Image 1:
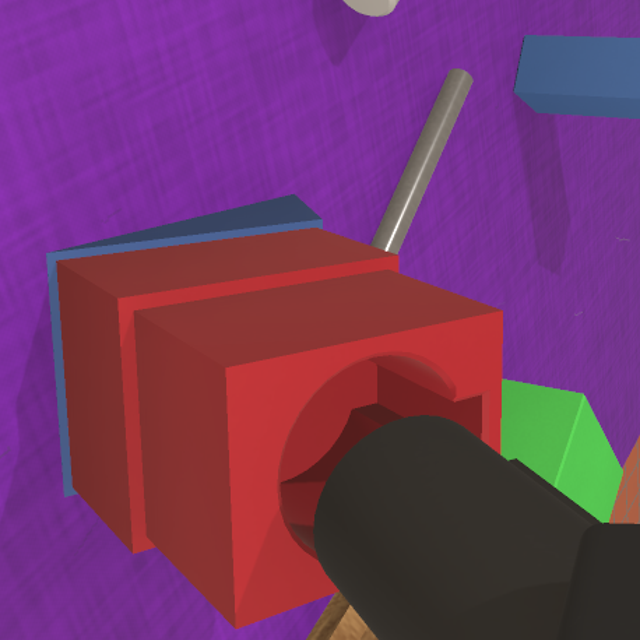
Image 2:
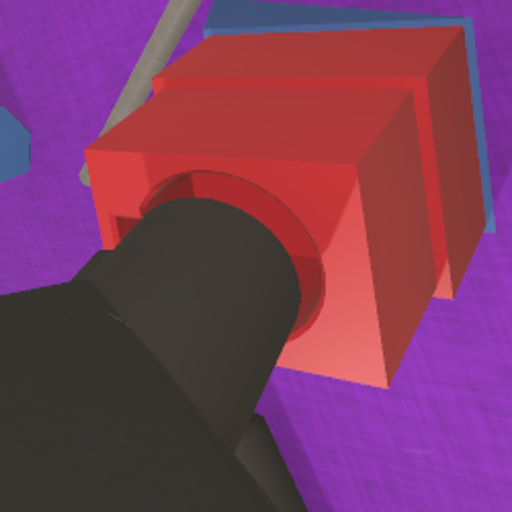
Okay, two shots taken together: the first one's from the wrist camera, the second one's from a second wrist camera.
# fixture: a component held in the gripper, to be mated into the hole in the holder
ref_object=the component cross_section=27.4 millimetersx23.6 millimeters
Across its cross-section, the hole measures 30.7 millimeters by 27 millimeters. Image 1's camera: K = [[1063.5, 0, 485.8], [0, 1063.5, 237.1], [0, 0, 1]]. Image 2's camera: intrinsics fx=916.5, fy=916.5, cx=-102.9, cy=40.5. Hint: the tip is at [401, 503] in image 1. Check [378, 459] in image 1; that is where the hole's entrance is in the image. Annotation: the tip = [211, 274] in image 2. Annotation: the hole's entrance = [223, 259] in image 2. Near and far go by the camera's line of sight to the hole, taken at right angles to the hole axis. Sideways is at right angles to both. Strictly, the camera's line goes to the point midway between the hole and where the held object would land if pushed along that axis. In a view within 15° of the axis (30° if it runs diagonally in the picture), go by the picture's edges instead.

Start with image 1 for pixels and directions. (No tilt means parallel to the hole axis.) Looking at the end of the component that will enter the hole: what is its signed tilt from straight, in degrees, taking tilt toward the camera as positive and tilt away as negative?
-3°

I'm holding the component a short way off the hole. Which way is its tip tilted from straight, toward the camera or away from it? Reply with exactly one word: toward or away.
away

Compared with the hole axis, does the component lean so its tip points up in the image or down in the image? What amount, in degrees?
up, 7°

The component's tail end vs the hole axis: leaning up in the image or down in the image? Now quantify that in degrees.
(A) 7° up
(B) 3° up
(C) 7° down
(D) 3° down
C

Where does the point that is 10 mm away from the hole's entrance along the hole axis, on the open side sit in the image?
[423, 487]

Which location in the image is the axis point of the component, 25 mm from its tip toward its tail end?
[513, 612]

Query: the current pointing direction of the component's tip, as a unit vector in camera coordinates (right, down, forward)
[-0.52, -0.24, 0.82]

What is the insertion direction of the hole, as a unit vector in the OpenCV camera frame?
[-0.62, -0.17, 0.77]

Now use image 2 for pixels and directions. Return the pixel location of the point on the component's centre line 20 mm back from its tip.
[162, 347]

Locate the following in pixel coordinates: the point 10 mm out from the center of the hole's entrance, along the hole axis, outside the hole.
[195, 293]

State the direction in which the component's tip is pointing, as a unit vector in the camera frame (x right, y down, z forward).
[0.57, -0.24, 0.79]

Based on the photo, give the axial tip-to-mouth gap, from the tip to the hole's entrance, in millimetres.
8 mm

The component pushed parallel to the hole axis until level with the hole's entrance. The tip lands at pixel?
[234, 247]

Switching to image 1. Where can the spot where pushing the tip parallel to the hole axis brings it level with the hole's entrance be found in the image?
[365, 480]
